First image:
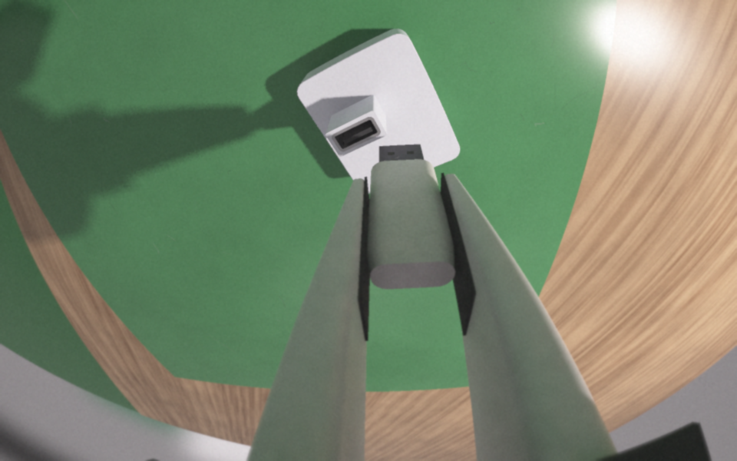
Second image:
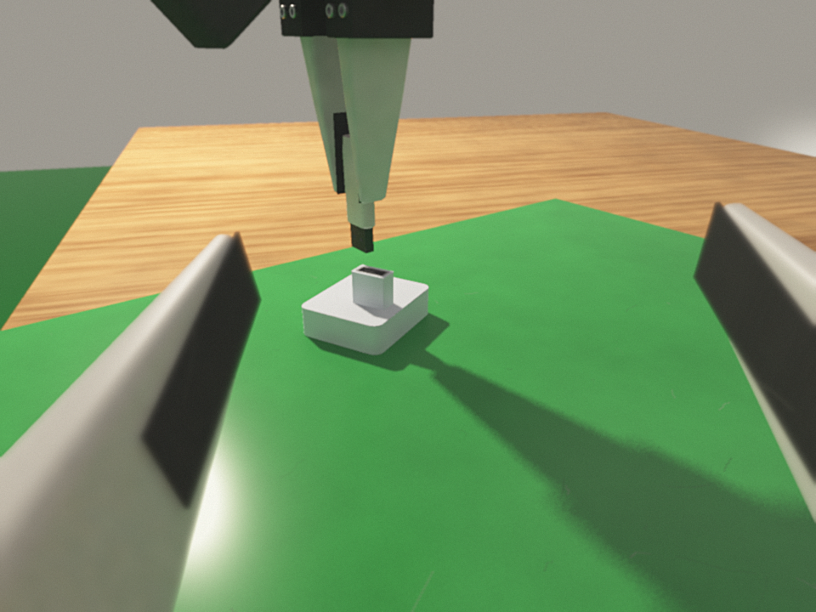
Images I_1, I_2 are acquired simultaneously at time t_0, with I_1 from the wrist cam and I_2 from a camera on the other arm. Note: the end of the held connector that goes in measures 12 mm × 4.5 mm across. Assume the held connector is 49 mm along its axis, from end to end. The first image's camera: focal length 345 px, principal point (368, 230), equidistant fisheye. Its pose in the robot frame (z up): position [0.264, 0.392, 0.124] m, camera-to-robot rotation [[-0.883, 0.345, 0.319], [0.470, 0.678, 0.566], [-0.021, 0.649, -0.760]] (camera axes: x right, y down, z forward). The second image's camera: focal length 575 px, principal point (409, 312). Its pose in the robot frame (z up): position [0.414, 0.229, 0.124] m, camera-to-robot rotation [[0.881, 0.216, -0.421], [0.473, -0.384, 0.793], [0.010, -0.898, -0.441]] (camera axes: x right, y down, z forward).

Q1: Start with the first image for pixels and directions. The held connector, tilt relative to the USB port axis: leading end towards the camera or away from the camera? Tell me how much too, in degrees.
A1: 2° away

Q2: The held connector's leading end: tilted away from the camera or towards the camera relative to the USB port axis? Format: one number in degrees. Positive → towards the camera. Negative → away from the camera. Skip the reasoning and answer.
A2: -2

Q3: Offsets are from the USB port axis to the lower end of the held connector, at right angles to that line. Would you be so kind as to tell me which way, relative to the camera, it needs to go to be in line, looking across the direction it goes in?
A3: Toward the camera

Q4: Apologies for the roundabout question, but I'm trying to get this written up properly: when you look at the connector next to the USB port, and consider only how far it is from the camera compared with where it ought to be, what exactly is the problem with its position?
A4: It's too far from the camera

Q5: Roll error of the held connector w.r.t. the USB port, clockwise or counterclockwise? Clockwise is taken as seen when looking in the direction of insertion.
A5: clockwise

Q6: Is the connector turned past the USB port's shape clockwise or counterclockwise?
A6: clockwise

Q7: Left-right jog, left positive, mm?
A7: 12.9 mm
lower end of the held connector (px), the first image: (400, 151)
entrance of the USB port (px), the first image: (356, 134)
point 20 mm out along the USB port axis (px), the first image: (351, 167)
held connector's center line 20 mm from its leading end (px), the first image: (404, 187)
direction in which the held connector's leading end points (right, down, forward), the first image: [0.03, -0.62, 0.78]
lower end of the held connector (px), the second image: (362, 248)
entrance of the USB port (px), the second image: (372, 271)
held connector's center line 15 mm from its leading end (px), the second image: (360, 216)
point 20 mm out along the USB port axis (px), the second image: (371, 227)
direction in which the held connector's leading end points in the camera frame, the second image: [0.01, 0.89, 0.46]
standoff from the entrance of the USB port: 5.9 mm
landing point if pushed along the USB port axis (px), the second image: (362, 261)
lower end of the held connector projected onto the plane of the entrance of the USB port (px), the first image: (398, 142)
